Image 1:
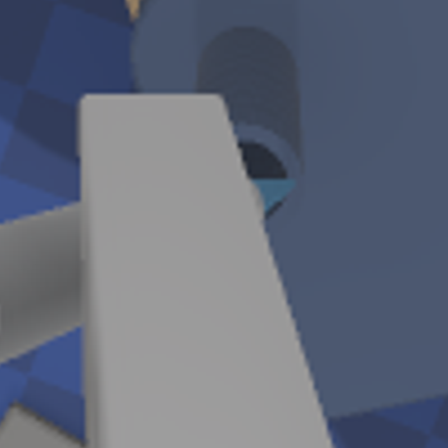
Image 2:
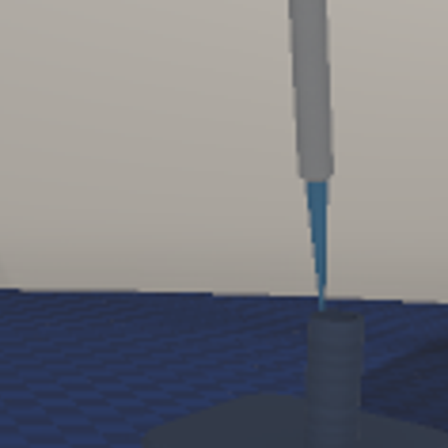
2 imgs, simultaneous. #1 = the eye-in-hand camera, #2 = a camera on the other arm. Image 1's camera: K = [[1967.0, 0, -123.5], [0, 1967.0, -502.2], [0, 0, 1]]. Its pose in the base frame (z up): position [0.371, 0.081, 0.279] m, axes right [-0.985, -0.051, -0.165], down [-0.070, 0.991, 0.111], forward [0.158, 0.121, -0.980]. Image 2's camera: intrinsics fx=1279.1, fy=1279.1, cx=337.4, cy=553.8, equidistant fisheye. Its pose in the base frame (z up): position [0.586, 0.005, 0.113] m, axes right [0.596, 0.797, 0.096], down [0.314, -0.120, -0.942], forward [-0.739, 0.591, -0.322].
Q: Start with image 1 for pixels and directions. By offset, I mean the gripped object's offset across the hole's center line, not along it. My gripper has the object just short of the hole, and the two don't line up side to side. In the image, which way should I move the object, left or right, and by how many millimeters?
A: Left, 5 mm
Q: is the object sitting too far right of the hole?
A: yes
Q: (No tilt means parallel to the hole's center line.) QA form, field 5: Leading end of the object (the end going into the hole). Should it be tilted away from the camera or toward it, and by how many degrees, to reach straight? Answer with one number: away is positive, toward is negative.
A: -16°
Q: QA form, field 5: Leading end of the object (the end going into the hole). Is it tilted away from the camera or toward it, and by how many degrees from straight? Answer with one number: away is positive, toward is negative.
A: 16°
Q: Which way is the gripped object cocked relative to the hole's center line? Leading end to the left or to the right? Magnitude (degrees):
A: Right, 11 deg
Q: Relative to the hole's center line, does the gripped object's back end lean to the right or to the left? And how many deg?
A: Left, 11 deg
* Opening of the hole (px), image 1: [245, 181]
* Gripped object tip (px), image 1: [290, 183]
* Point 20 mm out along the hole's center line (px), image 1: [244, 257]
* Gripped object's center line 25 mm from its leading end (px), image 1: [243, 201]
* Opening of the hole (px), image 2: [336, 316]
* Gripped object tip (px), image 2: [322, 310]
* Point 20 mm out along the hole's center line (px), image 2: [341, 228]
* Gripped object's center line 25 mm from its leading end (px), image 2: [317, 212]
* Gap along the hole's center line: 0 mm
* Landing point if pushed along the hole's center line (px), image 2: [322, 312]
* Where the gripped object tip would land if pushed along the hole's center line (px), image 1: [290, 182]
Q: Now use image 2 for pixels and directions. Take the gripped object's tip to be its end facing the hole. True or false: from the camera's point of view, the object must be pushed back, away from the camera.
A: False
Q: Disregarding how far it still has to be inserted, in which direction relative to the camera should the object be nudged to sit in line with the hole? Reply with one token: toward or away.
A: toward
